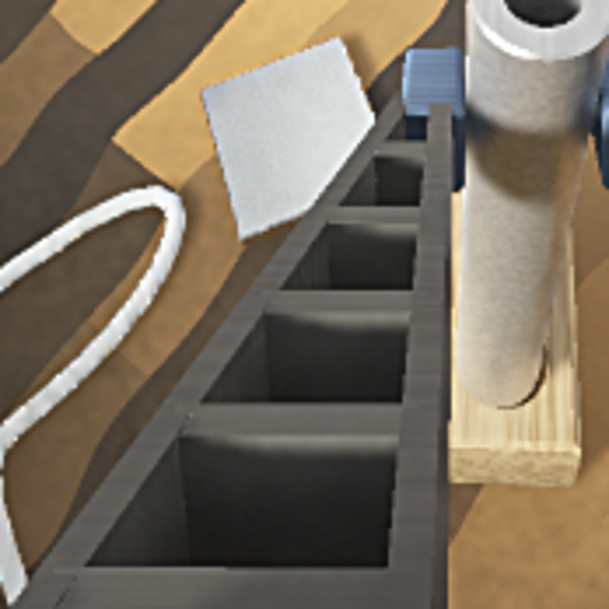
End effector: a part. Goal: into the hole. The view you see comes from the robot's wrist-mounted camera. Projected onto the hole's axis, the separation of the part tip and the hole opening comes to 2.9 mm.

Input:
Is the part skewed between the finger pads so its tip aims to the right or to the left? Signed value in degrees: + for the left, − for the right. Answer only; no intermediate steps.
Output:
2

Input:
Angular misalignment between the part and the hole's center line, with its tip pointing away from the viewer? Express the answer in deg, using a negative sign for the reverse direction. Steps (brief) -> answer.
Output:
Tip at (498, 361)
50 mm back along its center line: (509, 269)
If it were straight, that would be at (498, 271)
The difference has a component of 2.5 px away from the viewer
At about 6.02 px/mm, that's 2.5 / 6.02 = 0.4 mm
Its upper end leans asin(0.4 / 50) = 0° that way
=> 0

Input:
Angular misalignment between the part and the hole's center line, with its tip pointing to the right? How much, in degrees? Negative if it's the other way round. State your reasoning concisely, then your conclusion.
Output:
Tip at (498, 361)
50 mm back along its center line: (509, 269)
If it were straight, that would be at (498, 271)
The difference has a component of 10.9 px to the right
At about 5.82 px/mm, that's 10.9 / 5.82 = 1.9 mm
Its upper end leans asin(1.9 / 50) = 2° that way, so its tip points to the left
=> -2
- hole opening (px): (503, 358)
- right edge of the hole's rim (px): (548, 360)
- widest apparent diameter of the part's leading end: 91 px
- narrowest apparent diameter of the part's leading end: 82 px
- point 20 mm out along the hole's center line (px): (503, 326)
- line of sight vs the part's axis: 16 deg
